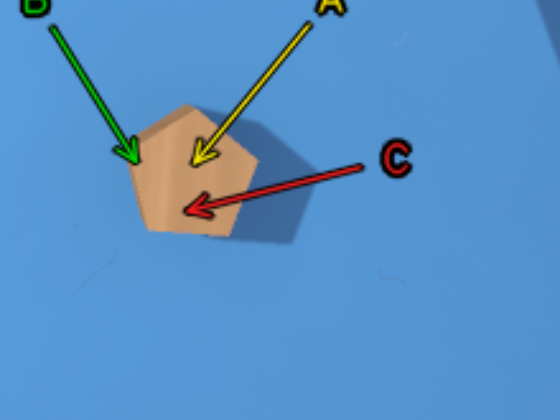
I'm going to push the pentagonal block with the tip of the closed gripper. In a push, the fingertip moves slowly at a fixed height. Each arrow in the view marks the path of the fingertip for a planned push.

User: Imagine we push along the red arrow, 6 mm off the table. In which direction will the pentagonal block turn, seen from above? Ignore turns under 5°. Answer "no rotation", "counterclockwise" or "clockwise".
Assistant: clockwise
